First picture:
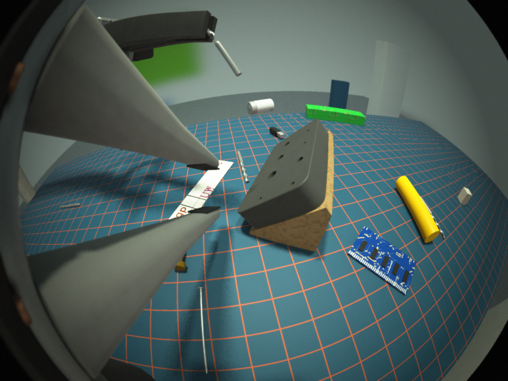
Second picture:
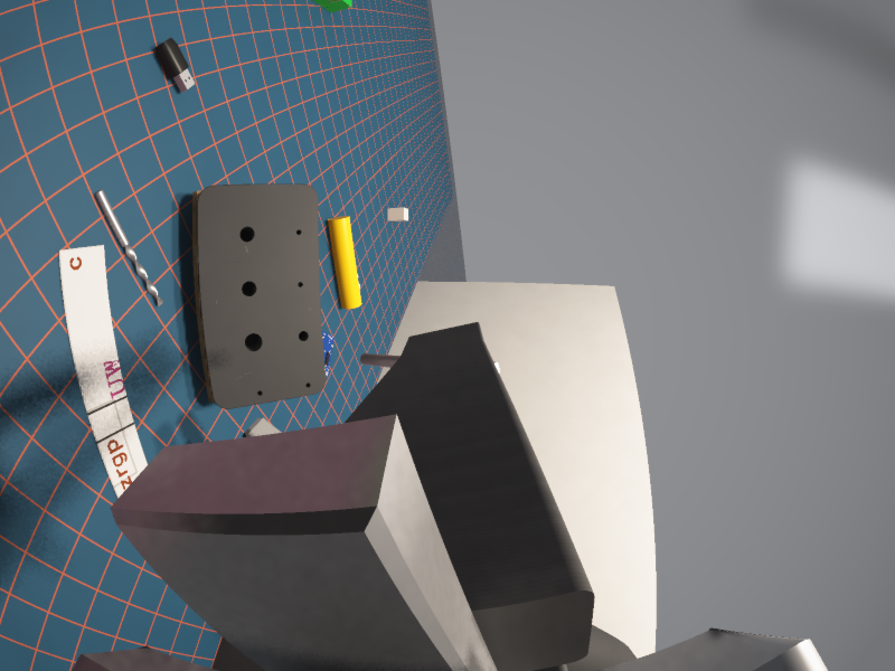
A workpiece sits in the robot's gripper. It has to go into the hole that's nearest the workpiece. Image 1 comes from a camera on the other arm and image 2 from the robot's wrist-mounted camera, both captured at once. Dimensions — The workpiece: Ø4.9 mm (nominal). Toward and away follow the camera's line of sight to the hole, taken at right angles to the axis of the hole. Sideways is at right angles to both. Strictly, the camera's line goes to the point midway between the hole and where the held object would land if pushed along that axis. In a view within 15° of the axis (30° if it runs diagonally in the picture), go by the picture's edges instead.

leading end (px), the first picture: (239, 74)
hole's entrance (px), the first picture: (300, 159)
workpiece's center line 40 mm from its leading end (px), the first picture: (213, 37)
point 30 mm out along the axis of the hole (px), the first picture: (276, 130)
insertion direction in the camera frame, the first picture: [0.67, 0.69, 0.28]
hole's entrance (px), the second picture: (303, 336)
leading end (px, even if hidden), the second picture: (364, 359)
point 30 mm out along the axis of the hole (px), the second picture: (316, 345)
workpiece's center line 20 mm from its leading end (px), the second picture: (390, 361)
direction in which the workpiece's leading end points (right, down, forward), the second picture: [-0.69, 0.00, 0.73]
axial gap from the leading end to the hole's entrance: 80.2 mm
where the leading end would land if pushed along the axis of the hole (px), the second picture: (315, 331)
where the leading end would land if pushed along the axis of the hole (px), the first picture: (308, 153)

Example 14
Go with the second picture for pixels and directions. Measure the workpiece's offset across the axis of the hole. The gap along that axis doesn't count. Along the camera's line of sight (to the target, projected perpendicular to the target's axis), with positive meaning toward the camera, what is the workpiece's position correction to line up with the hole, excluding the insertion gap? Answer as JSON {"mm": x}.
{"mm": 5.0}

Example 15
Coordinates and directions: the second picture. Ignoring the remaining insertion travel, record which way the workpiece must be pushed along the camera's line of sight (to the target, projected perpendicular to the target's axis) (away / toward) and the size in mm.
Toward, 5.0 mm

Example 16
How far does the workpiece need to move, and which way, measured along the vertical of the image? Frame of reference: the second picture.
6.4 mm toward the bottom

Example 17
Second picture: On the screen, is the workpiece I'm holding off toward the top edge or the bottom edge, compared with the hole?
top

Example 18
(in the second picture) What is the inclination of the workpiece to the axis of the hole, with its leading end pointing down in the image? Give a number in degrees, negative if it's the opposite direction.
12

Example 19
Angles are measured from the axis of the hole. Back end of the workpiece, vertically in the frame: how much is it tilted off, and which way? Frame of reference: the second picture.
12°, up

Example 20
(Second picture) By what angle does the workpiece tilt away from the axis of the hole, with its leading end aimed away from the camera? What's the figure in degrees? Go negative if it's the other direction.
-2

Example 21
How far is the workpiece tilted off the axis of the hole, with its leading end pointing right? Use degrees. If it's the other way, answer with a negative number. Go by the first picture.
-12

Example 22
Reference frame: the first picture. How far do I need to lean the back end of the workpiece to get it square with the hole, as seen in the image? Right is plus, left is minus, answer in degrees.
-12°
